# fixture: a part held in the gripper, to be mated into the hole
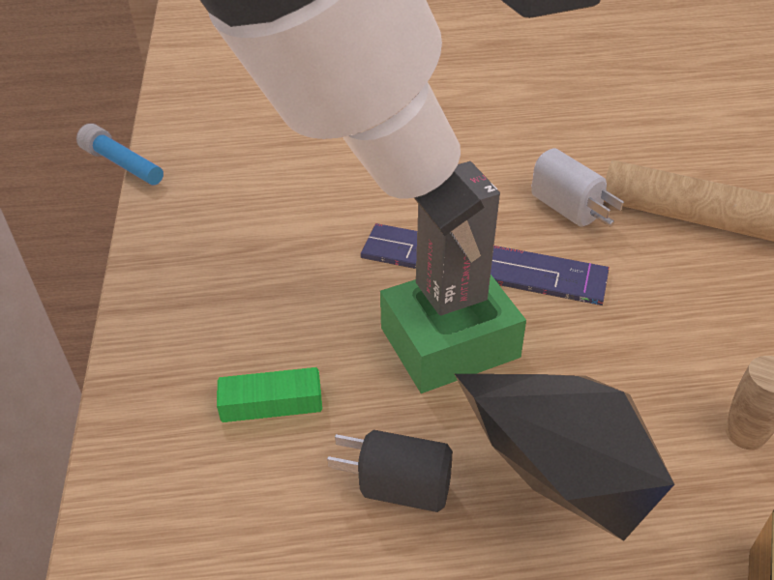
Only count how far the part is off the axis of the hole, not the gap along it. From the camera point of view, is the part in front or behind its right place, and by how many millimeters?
In front, 3.3 mm

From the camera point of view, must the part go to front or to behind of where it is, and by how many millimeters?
To behind, 3.3 mm

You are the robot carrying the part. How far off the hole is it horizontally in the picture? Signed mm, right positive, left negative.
-3.2 mm

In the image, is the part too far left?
Yes
